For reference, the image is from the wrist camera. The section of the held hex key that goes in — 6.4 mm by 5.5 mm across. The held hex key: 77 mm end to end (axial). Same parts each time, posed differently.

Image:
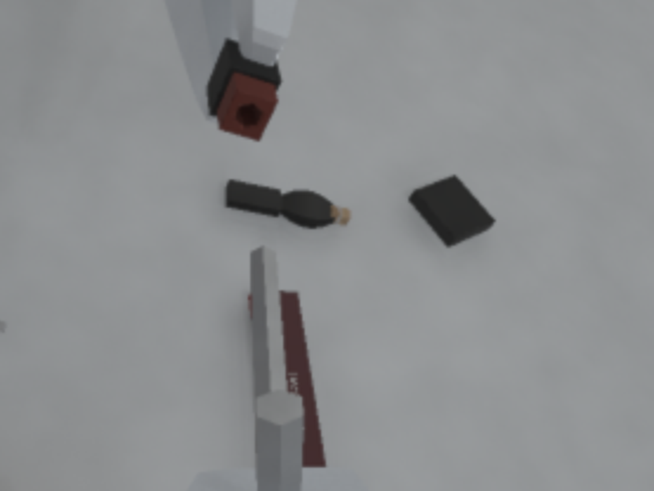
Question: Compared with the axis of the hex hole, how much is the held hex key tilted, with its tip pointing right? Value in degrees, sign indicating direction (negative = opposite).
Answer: 3

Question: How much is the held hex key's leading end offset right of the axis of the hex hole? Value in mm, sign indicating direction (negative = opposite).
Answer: -2

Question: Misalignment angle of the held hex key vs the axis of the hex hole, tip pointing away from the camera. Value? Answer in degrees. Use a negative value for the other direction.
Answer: 9
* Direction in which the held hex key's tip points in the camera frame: [-0.01, -0.56, 0.83]

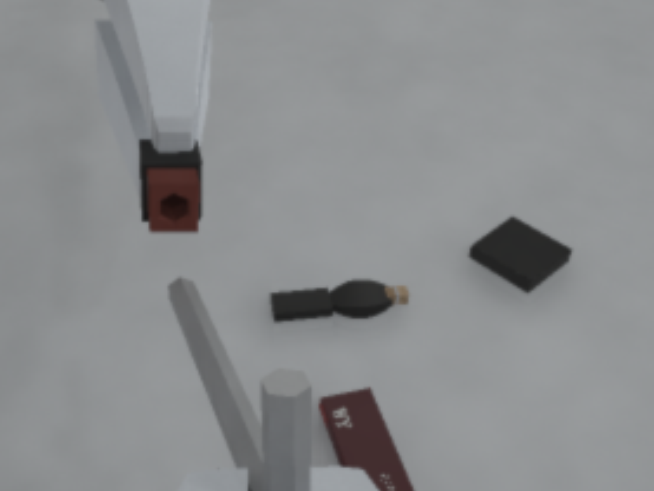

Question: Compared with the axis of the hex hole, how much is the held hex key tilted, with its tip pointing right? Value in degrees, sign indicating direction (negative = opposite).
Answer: -8

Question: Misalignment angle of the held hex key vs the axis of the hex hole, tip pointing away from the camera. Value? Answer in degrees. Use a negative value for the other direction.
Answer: 3
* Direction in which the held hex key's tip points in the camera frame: [-0.27, -0.45, 0.85]
